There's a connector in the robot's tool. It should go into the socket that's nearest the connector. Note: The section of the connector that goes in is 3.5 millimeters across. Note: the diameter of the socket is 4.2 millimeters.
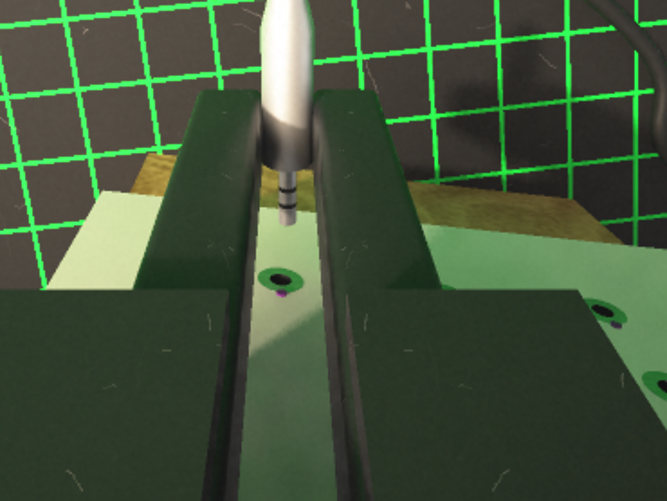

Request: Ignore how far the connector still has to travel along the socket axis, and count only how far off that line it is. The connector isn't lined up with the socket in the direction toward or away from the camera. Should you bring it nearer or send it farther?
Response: Nearer
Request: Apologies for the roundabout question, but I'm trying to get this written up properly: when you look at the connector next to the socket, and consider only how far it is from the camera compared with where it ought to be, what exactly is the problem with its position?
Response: It's too far from the camera
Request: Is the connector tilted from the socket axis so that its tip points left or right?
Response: Right
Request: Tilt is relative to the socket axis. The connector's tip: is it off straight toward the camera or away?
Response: Away, by 8°.
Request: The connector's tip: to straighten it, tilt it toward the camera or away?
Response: Toward, by 8°.
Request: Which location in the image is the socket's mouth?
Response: x=280, y=279
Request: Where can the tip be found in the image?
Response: x=287, y=223
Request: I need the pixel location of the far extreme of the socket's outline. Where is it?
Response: x=281, y=274
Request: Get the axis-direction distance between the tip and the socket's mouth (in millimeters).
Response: 7.7
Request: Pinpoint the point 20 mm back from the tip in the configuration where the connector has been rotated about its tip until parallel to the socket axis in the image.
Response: x=301, y=127
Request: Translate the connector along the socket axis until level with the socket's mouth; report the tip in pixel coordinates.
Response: x=282, y=258
